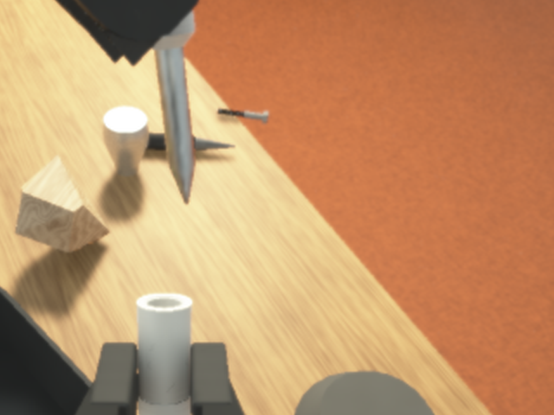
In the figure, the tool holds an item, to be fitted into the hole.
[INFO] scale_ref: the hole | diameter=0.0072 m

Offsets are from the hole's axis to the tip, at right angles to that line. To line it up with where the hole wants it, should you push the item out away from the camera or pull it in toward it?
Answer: Push out

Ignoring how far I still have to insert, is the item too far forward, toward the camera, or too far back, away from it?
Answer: It's too far forward.

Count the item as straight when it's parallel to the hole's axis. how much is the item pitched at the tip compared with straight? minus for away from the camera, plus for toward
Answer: -7°

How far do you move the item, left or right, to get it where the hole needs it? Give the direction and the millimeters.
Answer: 4.2 mm left

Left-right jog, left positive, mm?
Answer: 4.2 mm

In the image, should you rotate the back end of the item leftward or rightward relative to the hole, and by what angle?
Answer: Rightward, 7°

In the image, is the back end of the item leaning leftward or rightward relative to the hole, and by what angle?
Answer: Leftward, 7°
